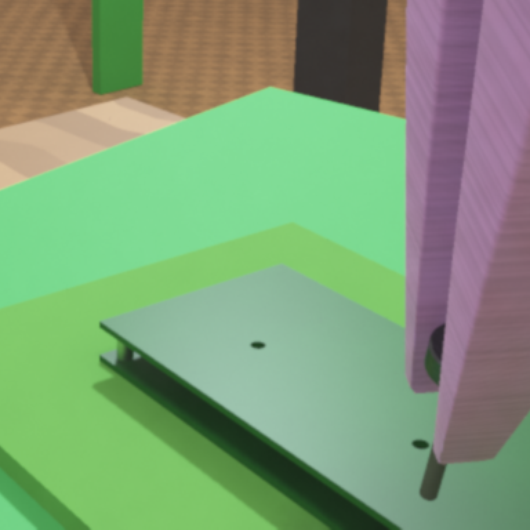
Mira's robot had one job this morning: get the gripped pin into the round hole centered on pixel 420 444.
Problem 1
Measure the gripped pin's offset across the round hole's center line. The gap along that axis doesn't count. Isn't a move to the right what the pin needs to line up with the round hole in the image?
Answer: No

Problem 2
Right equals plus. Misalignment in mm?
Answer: 2.9 mm

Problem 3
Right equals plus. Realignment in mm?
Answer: -2.9 mm

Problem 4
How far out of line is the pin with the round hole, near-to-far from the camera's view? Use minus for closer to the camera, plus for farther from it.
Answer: -40.0 mm

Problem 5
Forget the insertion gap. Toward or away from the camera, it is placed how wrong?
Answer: Too much toward the camera

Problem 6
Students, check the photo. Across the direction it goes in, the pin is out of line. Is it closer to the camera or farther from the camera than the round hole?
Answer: Closer

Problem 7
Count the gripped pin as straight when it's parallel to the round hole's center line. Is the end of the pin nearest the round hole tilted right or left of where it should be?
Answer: left

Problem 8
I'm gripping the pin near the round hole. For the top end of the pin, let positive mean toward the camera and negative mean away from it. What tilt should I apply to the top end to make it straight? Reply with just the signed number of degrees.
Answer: -17

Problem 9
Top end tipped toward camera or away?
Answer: toward
